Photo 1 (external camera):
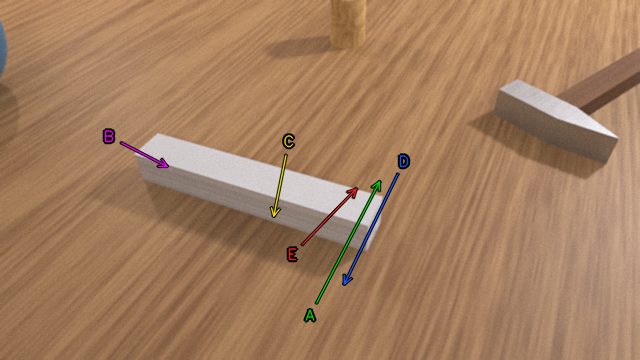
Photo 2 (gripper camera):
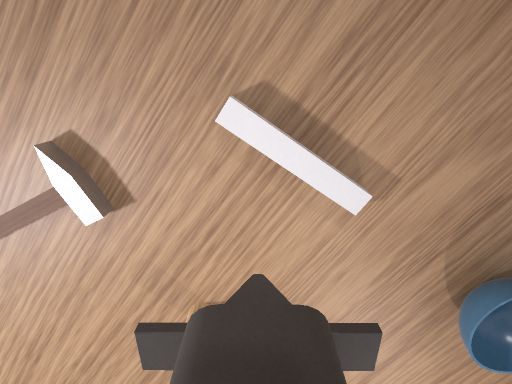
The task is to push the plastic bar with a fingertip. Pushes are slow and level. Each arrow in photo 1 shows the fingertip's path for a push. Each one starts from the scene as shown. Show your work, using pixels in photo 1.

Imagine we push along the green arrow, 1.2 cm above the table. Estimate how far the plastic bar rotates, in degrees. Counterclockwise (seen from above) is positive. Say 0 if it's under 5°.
Center of mass: (253, 187)
Path: (316, 303) to (379, 181)
Looking along the push, its line passes 7.2 cm right of the center of mass.
Pushing on the right turns it counterclockwise.
Answer: 26

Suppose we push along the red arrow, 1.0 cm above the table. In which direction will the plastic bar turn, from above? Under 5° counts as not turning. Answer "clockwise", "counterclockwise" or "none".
Center of mass: (253, 187)
Path: (302, 244) to (356, 189)
Looking along the push, its line passes 5.4 cm right of the center of mass.
Pushing on the right turns it counterclockwise.
Answer: counterclockwise
